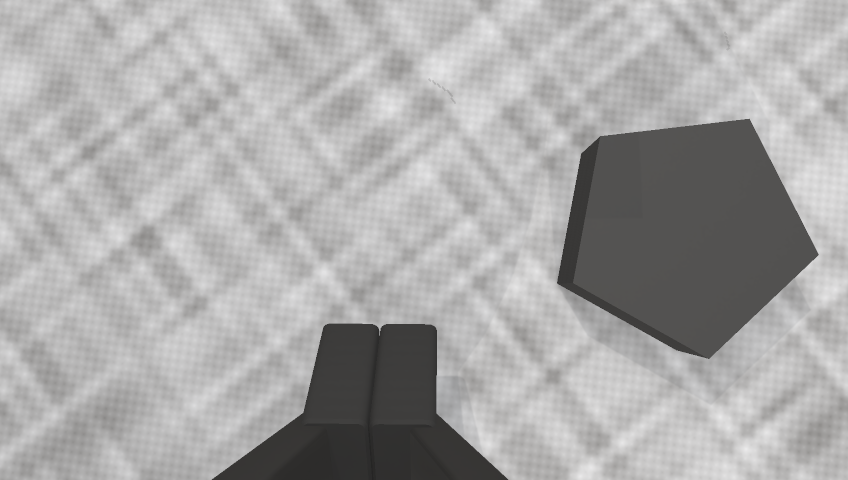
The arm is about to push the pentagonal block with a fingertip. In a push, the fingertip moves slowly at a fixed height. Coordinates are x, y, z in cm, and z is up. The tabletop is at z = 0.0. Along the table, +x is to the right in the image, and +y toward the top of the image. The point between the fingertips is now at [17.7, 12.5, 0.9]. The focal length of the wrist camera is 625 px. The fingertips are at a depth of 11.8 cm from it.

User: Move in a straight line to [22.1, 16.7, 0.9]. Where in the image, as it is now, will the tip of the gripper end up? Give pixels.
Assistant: [609, 151]

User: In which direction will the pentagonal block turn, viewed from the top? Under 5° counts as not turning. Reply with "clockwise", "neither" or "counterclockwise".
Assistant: clockwise
